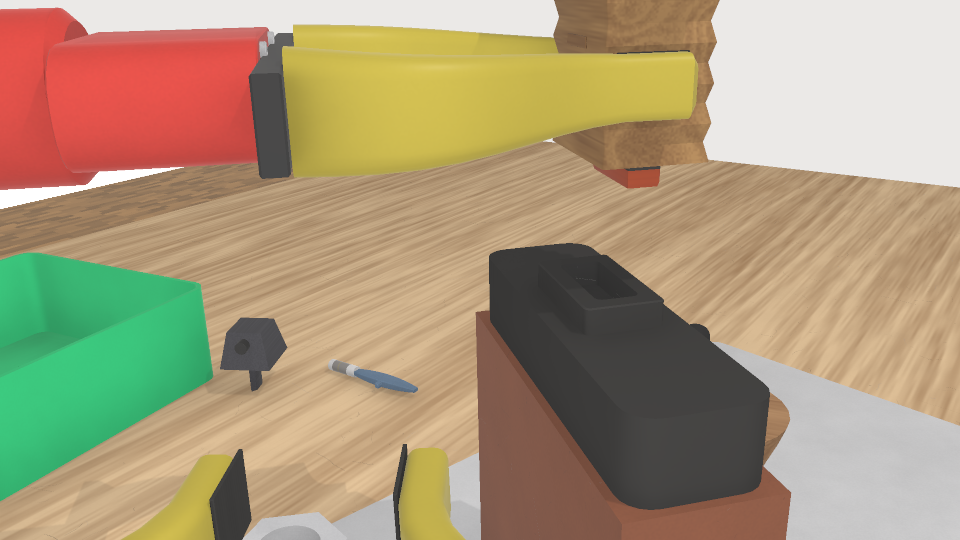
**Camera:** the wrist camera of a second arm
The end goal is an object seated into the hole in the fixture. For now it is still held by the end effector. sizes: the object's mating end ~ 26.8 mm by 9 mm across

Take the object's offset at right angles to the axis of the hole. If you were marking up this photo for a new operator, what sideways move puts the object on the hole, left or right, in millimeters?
Left, 6.6 mm
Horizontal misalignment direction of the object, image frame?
right
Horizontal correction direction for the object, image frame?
left
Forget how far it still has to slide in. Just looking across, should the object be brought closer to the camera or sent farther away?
closer
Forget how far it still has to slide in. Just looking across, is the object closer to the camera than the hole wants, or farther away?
farther away
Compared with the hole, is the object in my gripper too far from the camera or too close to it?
It's too far from the camera.
